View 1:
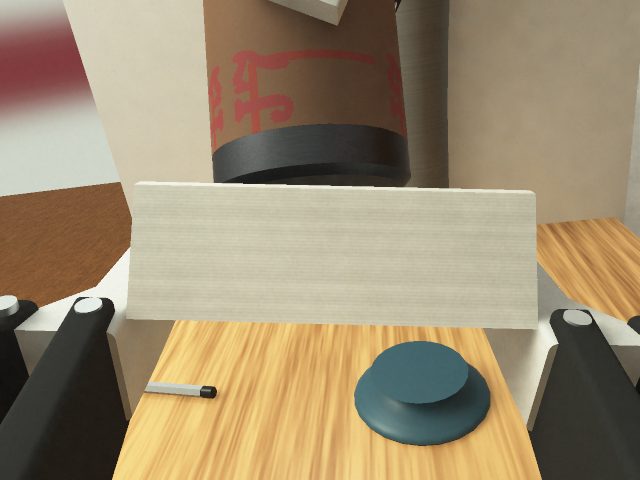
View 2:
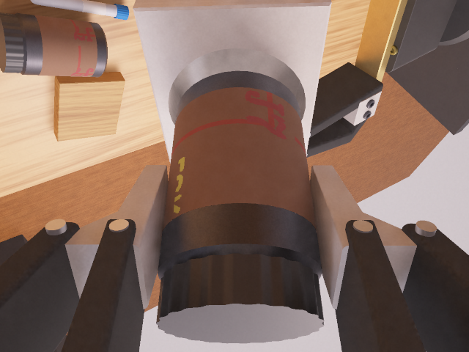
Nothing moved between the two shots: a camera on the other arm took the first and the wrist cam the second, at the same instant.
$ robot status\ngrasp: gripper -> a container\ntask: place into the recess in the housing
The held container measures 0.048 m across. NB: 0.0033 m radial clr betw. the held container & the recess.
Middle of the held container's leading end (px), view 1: [313, 196]
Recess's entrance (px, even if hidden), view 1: [313, 210]
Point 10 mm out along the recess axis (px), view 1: [314, 170]
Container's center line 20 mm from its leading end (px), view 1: [307, 117]
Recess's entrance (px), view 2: [236, 109]
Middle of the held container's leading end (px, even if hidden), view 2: [238, 115]
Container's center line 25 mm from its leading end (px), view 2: [238, 167]
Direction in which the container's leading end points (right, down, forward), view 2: [0.00, -0.82, 0.57]
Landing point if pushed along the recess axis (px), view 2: [238, 110]
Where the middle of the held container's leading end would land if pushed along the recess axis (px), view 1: [313, 210]
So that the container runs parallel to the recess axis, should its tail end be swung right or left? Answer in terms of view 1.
Right
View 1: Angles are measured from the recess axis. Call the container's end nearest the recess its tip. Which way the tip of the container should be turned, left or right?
It should be turned to the left.
